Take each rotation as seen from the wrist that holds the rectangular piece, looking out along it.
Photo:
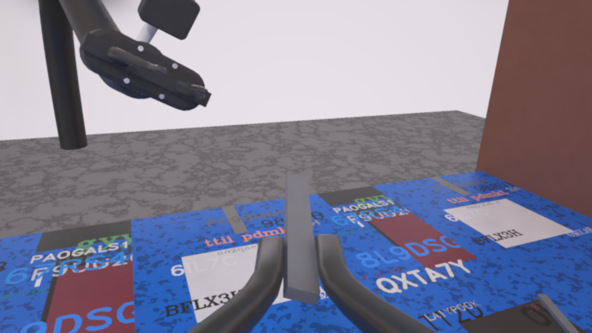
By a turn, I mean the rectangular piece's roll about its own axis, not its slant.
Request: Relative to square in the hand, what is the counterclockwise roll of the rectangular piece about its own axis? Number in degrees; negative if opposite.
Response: -19.5
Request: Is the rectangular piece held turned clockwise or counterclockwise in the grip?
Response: Clockwise
